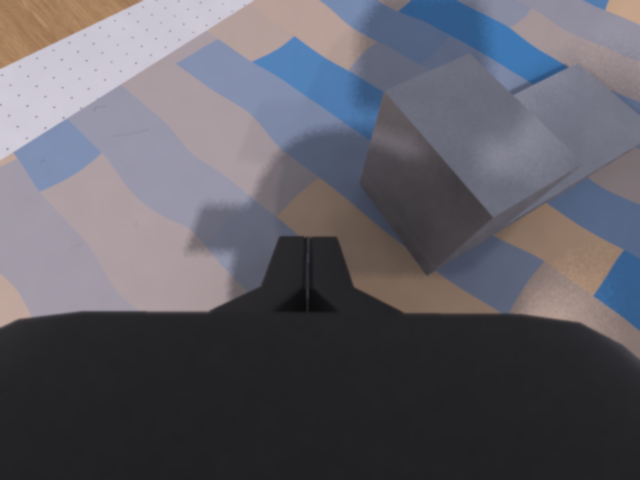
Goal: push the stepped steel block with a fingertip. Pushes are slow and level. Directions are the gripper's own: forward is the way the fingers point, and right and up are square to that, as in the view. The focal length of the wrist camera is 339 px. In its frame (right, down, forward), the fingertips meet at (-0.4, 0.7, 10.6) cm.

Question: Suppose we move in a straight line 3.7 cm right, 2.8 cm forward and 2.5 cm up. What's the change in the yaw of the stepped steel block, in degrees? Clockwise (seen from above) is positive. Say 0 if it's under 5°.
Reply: 10

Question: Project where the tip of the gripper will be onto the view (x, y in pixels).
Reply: (412, 163)
